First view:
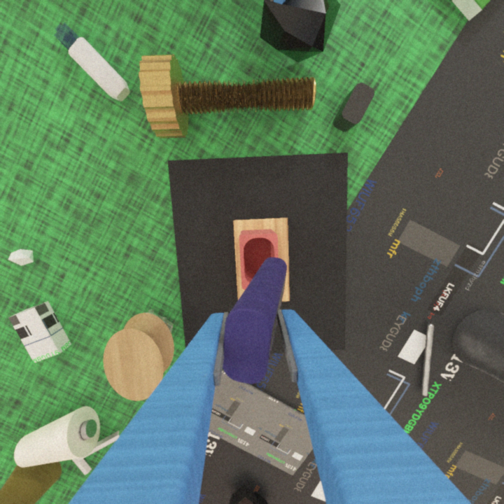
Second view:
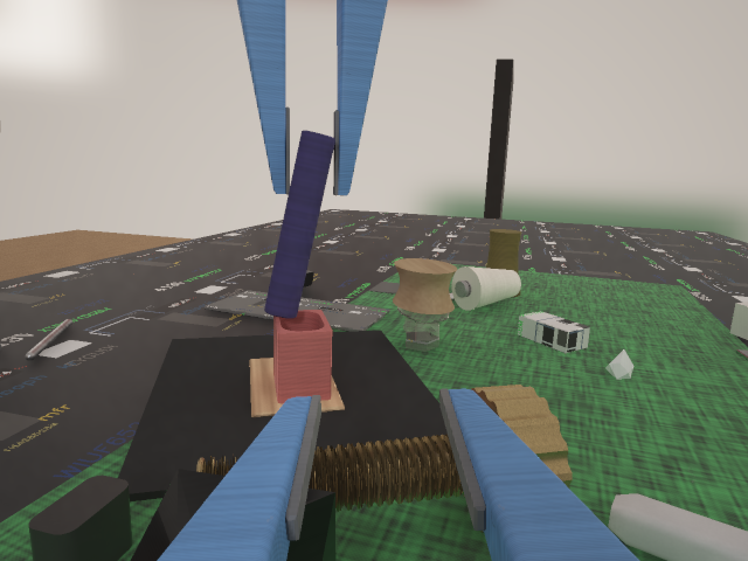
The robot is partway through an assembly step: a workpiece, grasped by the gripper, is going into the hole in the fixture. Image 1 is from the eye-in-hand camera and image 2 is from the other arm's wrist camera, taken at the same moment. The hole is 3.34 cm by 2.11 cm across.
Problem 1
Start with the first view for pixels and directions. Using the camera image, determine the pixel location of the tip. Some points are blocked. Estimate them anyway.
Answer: (273, 277)
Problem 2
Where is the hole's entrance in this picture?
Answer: (259, 262)
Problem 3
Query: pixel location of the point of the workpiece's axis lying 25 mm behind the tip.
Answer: (268, 289)
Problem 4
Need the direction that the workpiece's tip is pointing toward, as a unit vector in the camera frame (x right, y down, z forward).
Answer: [0.19, -0.18, 0.97]
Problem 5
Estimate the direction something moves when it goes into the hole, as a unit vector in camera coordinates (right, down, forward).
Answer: [-0.02, -0.17, 0.99]
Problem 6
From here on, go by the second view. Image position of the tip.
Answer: (281, 310)
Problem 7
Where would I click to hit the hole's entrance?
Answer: (301, 320)
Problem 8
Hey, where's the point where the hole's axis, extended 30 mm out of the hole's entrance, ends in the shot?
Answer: (301, 262)
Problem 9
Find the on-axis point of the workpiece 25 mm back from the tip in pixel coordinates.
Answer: (291, 263)
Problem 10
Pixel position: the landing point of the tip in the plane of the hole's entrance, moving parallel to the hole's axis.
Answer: (281, 315)
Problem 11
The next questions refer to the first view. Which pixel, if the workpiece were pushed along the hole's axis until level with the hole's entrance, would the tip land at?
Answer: (273, 276)
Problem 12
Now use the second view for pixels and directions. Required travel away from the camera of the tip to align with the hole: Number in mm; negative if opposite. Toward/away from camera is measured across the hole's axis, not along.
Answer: -10
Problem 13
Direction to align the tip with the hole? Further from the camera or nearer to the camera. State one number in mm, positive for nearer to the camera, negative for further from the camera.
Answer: 10
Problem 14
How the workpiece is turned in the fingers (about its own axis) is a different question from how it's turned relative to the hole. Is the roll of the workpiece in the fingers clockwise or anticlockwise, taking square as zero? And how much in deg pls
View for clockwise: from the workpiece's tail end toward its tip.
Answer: 8 degrees clockwise
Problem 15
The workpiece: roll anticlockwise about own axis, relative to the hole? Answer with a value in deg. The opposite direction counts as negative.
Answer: -8
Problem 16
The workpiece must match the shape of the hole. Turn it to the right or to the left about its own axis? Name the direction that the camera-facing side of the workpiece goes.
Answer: Right
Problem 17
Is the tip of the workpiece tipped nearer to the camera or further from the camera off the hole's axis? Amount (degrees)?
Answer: 1 degree nearer
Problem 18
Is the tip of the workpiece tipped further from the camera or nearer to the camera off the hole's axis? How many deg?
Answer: 1 degree nearer
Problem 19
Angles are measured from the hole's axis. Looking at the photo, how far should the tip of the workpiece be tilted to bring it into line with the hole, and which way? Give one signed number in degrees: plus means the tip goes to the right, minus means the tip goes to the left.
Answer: 12°
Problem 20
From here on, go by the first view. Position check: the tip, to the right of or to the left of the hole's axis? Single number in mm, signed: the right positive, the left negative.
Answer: 10
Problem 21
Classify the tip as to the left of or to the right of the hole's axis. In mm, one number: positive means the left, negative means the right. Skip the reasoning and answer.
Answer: -10
